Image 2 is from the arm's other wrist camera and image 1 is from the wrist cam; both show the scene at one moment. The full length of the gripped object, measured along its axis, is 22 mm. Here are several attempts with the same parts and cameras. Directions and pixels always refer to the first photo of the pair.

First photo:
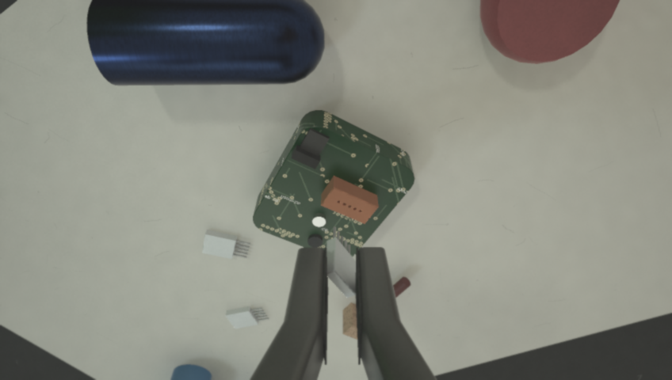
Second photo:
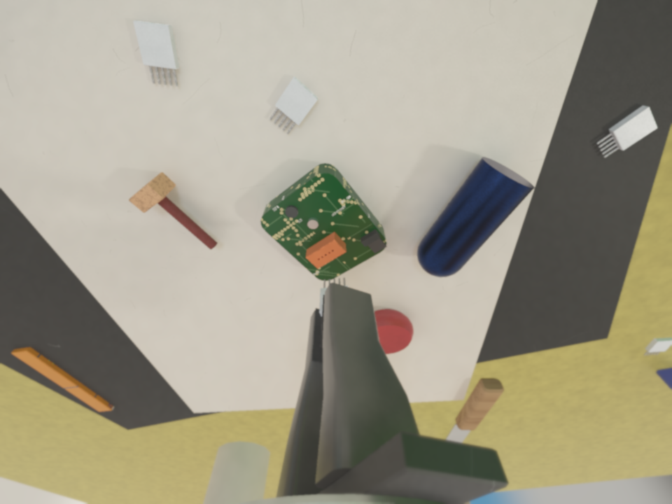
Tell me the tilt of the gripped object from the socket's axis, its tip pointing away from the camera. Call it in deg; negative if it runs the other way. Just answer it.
0.6

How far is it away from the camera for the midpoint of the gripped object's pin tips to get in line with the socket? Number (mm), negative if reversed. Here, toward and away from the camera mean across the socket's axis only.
4

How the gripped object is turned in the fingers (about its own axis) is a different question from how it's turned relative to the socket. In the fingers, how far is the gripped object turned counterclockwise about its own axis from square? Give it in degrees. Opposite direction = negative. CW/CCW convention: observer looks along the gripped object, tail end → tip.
30.4

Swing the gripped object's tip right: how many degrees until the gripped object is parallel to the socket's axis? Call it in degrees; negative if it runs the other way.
-1.0
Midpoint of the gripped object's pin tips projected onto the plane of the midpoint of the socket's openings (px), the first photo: [341, 199]

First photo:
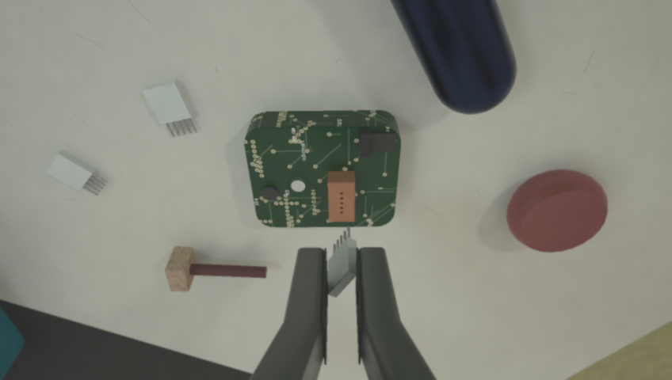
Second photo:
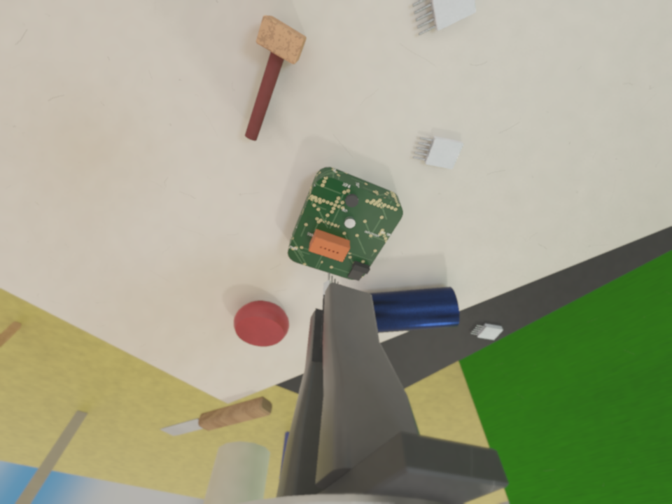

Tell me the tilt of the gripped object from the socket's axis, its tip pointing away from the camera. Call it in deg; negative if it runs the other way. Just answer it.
-0.2

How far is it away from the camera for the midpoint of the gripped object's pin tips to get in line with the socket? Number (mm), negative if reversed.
4

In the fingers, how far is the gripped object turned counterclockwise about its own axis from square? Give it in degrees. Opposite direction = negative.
-30.8

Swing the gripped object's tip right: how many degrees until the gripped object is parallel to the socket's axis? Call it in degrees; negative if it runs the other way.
0.4
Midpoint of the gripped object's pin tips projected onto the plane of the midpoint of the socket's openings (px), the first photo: [341, 196]

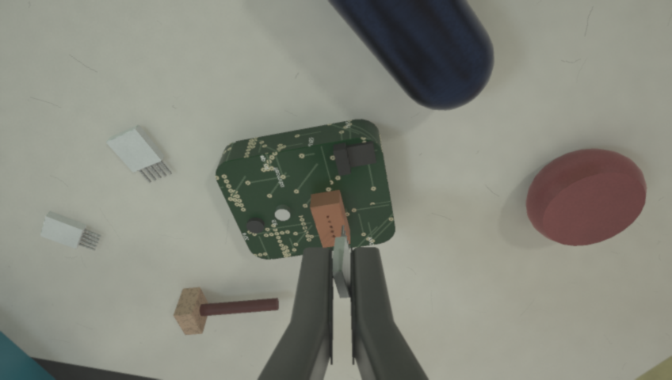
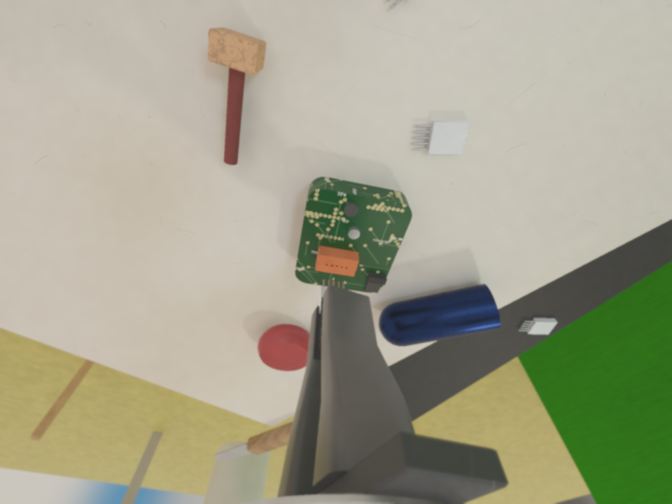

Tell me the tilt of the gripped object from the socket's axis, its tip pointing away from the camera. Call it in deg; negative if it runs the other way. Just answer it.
-0.1

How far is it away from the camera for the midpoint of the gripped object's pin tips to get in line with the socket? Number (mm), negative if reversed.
1

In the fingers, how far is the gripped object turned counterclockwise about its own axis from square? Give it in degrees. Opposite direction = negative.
11.4

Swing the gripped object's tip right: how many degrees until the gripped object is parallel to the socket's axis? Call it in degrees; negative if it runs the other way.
-5.1
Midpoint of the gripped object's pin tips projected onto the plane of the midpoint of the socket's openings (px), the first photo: [345, 225]
